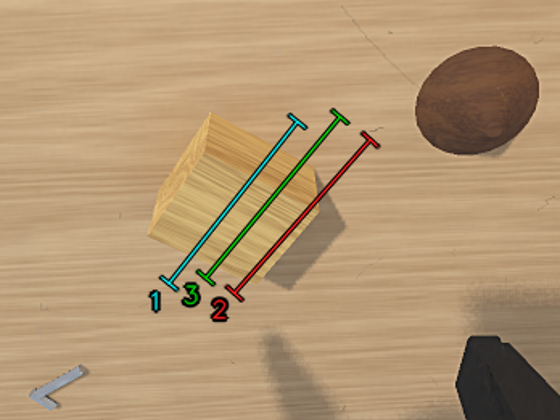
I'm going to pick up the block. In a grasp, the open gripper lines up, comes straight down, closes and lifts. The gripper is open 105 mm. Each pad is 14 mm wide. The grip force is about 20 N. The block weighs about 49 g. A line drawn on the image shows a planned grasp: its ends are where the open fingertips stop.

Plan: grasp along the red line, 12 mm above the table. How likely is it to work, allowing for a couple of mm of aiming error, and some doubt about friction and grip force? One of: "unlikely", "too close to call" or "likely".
likely
